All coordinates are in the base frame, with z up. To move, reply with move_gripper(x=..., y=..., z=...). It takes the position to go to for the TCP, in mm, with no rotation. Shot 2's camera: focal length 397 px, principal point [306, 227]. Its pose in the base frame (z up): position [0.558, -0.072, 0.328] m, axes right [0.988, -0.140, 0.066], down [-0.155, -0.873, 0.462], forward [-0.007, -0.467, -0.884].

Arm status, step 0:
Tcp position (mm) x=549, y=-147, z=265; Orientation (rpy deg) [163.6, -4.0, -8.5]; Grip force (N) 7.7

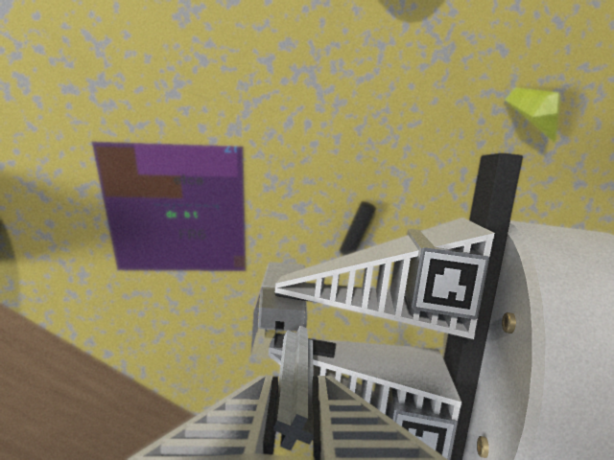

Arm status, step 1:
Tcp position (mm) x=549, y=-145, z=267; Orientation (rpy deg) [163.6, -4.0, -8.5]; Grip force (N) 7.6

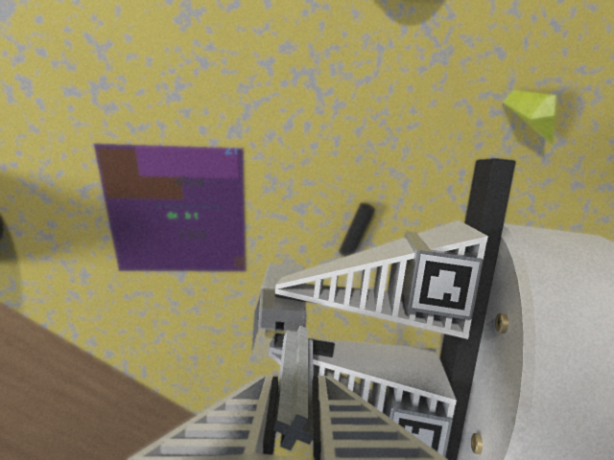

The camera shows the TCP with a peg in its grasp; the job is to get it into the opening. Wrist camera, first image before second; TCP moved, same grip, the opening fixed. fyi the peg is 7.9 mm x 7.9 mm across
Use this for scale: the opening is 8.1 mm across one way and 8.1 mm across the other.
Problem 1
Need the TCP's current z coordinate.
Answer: 267
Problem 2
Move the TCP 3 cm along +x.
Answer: move_gripper(x=579, y=-145, z=267)
